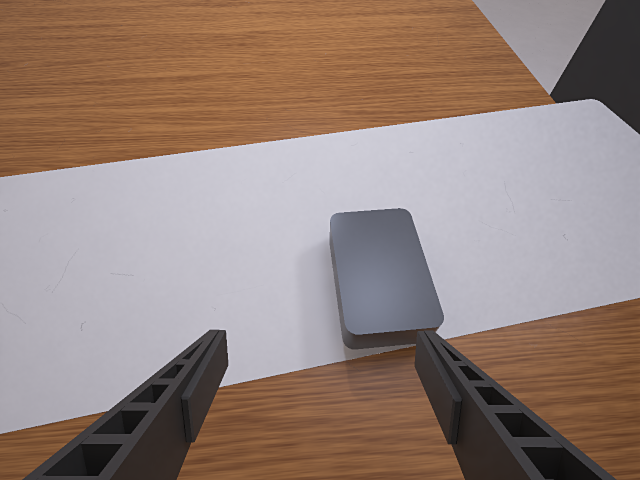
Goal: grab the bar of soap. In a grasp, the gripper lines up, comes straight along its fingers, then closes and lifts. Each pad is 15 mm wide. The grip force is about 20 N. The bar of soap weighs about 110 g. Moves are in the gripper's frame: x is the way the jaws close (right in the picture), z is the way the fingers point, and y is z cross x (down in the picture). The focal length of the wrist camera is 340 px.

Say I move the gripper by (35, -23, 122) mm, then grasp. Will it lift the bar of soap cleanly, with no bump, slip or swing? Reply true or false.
false

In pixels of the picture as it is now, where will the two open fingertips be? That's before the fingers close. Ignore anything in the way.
(323, 220) and (421, 220)

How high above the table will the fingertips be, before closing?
31 mm
